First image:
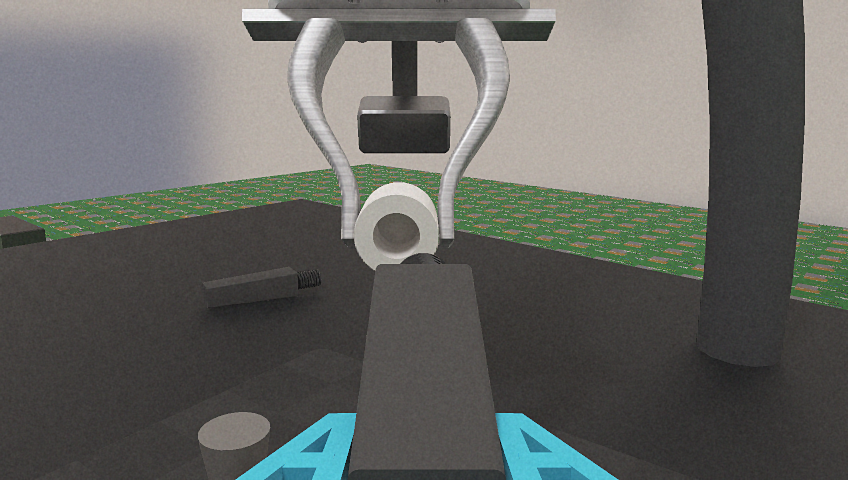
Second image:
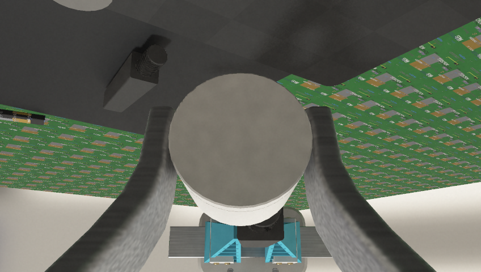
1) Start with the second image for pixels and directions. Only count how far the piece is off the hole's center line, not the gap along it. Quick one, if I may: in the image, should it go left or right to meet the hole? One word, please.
left
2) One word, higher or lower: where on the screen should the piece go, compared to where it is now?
higher
